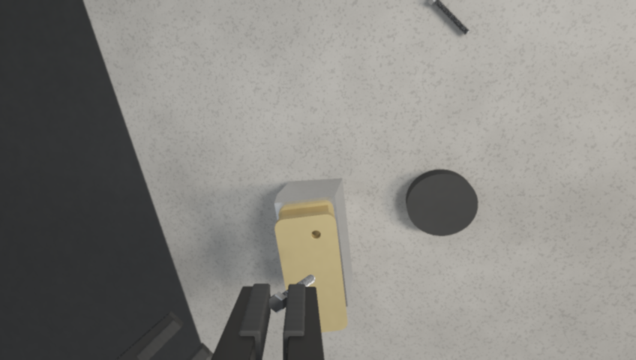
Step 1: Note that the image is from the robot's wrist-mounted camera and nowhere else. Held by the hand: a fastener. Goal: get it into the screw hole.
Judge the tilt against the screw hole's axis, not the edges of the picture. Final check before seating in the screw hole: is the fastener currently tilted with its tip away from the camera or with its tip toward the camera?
It is tilted with its tip 17° away from the camera.
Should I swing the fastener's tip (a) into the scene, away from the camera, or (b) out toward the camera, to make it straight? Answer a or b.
b
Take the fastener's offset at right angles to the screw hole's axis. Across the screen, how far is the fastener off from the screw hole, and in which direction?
3 mm to the left
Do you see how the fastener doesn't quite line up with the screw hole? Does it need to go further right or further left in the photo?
It needs to go further right.
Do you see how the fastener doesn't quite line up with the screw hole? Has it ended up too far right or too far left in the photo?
It's ended up too far left.
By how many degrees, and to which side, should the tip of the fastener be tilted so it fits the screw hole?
25° to the left
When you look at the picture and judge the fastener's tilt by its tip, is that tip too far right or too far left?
The tip is too far right.
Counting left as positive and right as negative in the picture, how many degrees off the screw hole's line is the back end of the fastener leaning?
25°
